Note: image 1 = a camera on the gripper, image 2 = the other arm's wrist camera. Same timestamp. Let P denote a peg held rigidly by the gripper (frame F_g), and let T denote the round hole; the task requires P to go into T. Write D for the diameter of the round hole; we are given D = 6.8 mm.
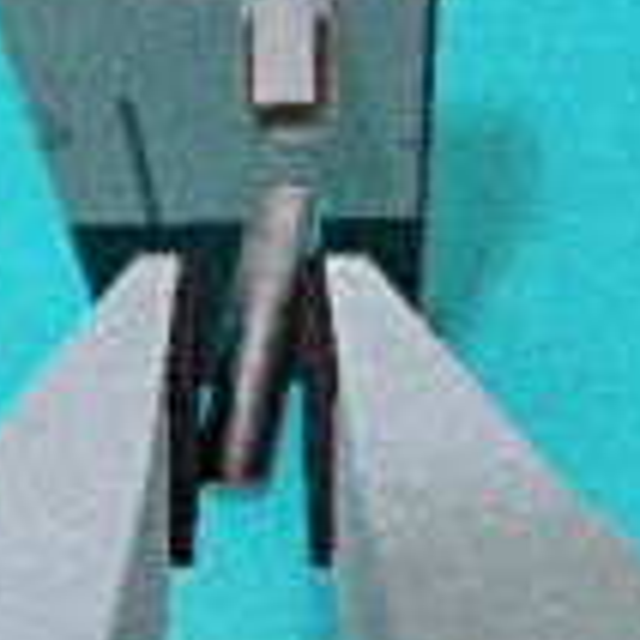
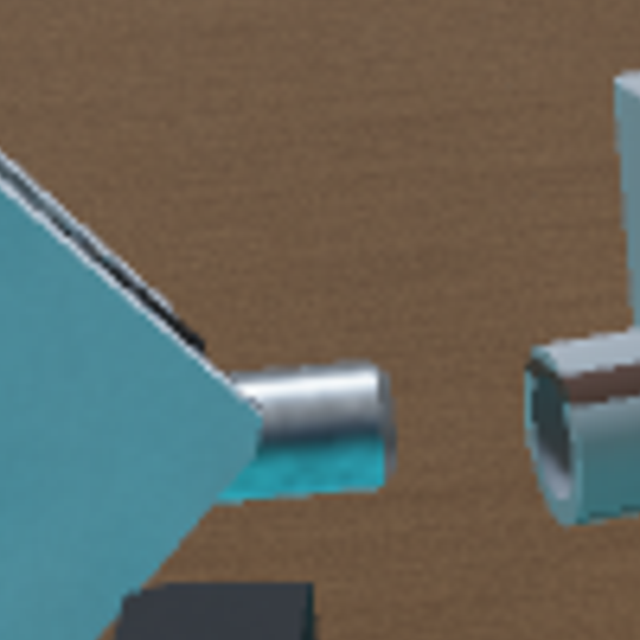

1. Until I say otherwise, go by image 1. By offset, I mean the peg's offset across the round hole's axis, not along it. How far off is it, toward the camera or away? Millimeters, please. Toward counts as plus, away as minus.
+2 mm

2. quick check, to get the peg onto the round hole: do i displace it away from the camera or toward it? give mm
away from the camera, 2 mm

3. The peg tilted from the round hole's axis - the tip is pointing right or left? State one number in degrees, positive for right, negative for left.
11

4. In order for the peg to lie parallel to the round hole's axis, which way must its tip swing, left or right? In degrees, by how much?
left, 11°

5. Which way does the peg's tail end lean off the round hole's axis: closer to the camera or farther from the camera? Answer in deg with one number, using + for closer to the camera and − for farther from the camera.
1
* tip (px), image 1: (289, 193)
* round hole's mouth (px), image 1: (288, 124)
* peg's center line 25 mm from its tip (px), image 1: (238, 448)
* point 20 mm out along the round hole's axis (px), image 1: (290, 319)
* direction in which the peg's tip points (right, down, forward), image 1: [0.18, -0.89, 0.42]
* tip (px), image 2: (391, 422)
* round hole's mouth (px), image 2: (552, 436)
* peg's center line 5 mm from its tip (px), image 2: (293, 431)
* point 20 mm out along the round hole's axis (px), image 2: (176, 504)
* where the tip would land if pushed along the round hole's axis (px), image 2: (549, 394)
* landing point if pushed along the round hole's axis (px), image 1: (288, 112)

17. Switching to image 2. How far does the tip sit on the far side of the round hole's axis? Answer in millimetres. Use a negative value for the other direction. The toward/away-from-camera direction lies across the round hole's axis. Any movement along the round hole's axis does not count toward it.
-1
